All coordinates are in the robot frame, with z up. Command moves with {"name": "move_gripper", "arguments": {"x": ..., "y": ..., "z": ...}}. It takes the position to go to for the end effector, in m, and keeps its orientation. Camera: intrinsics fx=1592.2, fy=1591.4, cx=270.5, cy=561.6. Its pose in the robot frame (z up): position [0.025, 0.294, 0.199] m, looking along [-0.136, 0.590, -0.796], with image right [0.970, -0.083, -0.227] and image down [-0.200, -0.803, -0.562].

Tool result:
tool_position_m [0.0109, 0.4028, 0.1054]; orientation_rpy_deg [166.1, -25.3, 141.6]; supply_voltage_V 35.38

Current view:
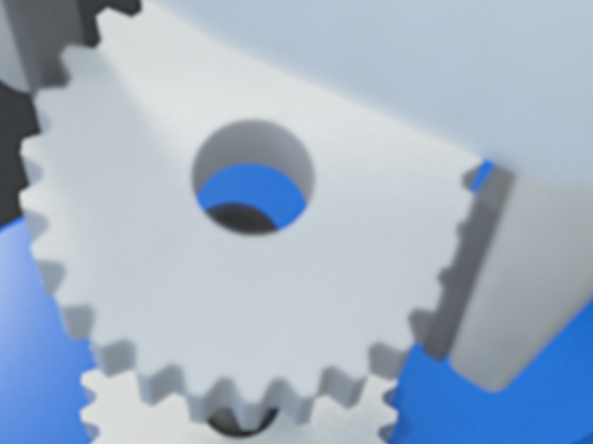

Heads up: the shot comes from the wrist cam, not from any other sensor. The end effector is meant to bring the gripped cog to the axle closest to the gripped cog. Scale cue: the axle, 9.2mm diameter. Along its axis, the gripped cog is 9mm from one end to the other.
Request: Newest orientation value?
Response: [166.1, -25.3, 141.6]
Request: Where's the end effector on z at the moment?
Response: 0.1054 m
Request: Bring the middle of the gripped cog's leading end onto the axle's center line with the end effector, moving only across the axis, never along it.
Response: {"name": "move_gripper", "arguments": {"x": 0.0091, "y": 0.4017, "z": 0.1052}}
